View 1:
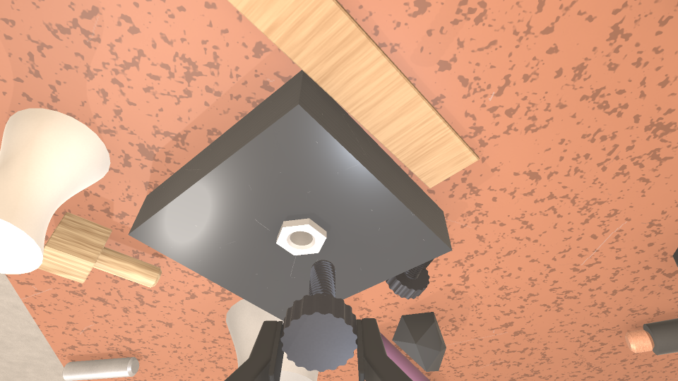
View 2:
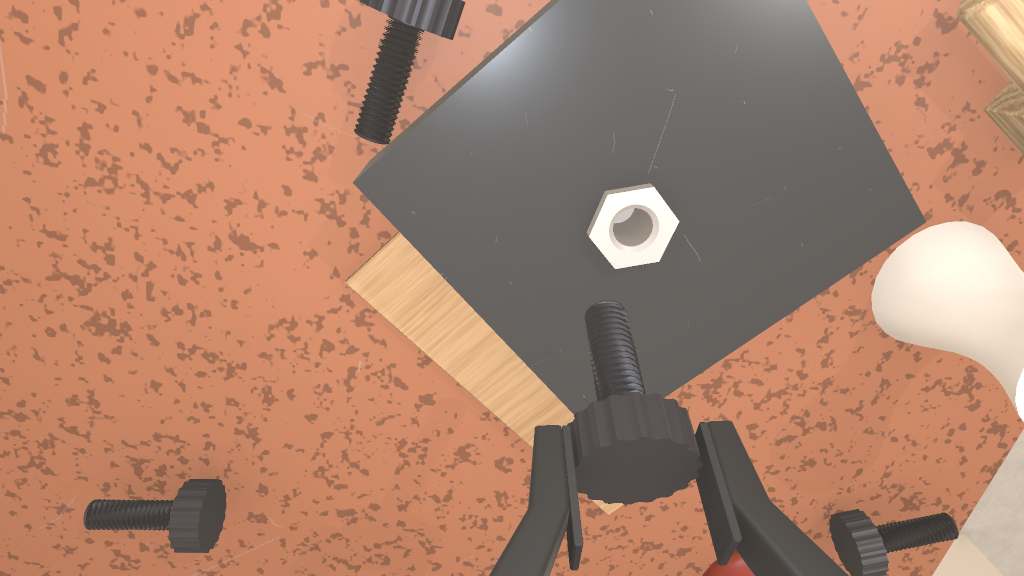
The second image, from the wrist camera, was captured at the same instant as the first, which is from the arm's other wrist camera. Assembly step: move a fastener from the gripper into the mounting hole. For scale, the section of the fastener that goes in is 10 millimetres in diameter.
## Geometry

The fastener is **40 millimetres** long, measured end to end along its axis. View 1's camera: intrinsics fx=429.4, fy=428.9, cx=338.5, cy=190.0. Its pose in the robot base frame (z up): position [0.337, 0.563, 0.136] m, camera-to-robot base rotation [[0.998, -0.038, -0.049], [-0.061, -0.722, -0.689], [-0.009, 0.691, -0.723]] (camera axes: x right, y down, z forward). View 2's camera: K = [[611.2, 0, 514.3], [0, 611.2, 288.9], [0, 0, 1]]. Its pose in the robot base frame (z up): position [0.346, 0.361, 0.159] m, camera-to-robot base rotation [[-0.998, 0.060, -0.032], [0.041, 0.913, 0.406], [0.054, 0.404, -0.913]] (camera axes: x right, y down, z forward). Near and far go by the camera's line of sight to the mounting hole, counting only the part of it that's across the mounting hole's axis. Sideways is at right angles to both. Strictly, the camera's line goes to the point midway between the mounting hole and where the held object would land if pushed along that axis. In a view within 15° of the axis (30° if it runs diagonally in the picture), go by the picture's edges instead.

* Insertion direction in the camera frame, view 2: [-0.05, -0.40, 0.91]
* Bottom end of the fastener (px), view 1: (323,269)
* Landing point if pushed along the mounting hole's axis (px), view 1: (325,222)
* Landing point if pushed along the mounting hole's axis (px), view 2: (587,272)
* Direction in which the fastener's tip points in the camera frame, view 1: [0.00, -0.40, 0.92]
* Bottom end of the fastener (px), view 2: (605,314)
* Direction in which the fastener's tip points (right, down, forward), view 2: [-0.03, -0.69, 0.72]

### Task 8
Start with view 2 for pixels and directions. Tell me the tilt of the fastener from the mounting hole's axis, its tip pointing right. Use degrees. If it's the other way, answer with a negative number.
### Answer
11.0

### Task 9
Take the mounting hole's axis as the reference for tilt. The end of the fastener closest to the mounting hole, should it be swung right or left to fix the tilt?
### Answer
It should be swung left.

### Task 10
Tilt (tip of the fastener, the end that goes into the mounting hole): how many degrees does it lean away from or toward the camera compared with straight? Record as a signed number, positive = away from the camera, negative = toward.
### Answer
-16.9°

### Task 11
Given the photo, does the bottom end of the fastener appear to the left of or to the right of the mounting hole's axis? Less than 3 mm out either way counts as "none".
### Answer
Left

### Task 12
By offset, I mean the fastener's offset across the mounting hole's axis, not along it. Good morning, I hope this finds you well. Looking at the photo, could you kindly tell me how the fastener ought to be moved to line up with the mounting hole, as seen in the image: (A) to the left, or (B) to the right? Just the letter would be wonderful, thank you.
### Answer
B
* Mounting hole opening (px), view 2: (634,229)
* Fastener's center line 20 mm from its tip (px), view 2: (618,384)
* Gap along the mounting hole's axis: 0.0250 m
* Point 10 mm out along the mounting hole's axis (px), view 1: (299,258)

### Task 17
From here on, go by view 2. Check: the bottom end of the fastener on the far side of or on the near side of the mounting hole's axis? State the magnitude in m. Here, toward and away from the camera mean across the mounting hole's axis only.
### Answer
0.0044 m to the far side

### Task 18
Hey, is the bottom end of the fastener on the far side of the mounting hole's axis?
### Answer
Yes
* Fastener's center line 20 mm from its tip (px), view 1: (321,302)
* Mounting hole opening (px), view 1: (301,240)
